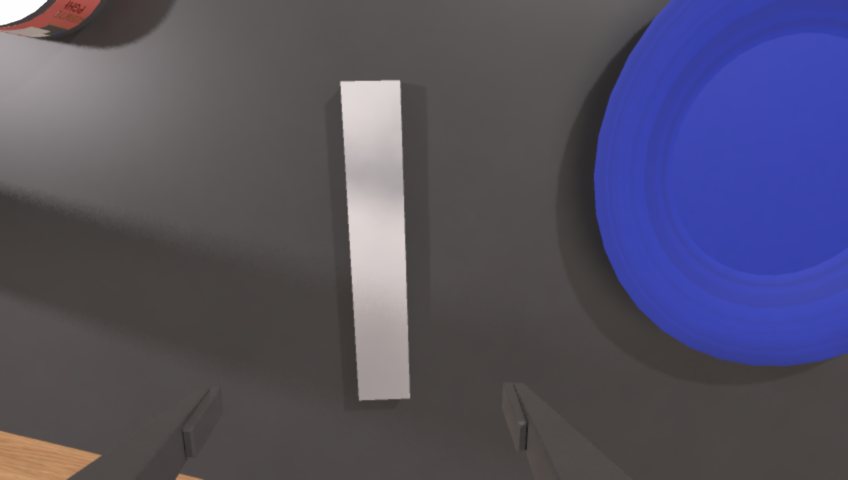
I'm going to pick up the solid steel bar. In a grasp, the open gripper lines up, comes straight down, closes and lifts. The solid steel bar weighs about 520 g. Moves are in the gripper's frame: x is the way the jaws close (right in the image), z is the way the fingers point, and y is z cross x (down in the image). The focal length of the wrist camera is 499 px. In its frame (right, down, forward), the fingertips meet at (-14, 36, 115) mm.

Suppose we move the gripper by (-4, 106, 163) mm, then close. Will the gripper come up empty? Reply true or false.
true
